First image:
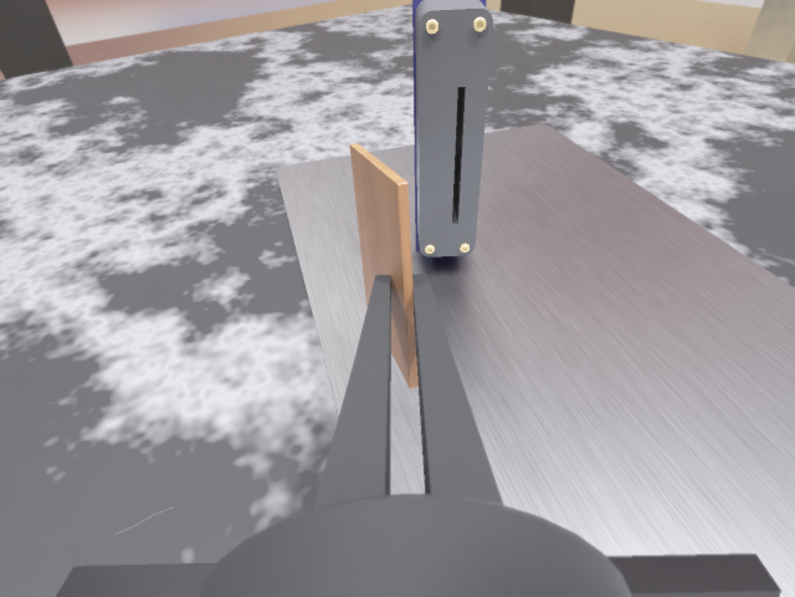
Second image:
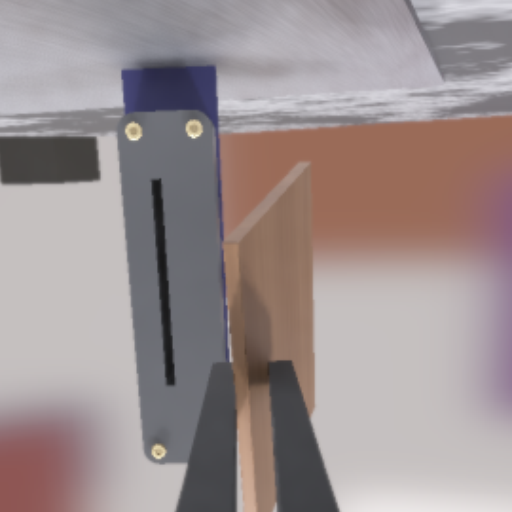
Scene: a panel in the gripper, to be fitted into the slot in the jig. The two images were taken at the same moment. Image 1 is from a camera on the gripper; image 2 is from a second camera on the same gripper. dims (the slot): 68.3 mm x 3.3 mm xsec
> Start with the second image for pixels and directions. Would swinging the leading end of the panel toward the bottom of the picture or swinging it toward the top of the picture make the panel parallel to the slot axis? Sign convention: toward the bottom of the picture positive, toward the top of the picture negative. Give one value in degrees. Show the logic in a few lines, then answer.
Leading end at (307, 294)
50 mm back along its center line: (257, 385)
If it were straight, that would be at (328, 338)
The difference has a component of 50.8 px toward the bottom of the picture
At about 4.76 px/mm, that's 50.8 / 4.76 = 10.7 mm
Its rear end leans asin(10.7 / 50) = 12° that way, so its leading end points toward the top of the picture
Final answer: +12
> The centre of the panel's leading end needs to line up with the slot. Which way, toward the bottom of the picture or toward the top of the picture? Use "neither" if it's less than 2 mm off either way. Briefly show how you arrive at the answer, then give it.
Leading end at (307, 294), slot at (163, 286)
Gap along the axis ≈ 49.2 mm
Pushed straight in, it lands at (295, 267)
Its miss has a component of 19.2 px toward the top of the picture
Scale that way ≈ 3.05 px/mm
Offset = 19.2 / 3.05 = 6.3 mm
Final answer: down
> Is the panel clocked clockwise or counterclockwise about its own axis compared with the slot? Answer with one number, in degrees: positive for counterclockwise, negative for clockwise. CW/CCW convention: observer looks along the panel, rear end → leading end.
0
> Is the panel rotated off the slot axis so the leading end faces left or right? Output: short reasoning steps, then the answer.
Leading end at (307, 294)
50 mm back along its center line: (257, 385)
If it were straight, that would be at (328, 338)
The difference has a component of 68.9 px left
At about 4.94 px/mm, that's 68.9 / 4.94 = 13.9 mm
Its rear end leans asin(13.9 / 50) = 16° that way, so its leading end points right
Final answer: right
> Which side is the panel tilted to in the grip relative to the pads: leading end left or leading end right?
right
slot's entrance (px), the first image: (458, 162)
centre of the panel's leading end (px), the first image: (362, 230)
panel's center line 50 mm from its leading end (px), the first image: (398, 282)
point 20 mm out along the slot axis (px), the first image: (463, 182)
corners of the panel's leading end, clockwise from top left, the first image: (349, 144), (357, 143), (372, 303), (366, 304)
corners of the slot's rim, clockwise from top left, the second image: (150, 179), (161, 178), (175, 385), (166, 385)
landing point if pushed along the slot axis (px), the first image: (366, 174)
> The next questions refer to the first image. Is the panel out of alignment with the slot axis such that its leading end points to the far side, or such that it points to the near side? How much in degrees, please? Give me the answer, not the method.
far side, 11 deg
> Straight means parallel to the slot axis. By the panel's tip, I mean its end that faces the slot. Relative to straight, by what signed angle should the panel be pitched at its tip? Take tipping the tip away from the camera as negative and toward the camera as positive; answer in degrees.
+11°
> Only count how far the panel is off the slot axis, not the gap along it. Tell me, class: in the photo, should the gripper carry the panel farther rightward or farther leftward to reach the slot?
It should carry it farther rightward.
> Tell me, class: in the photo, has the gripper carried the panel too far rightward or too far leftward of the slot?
It has carried it too far leftward.
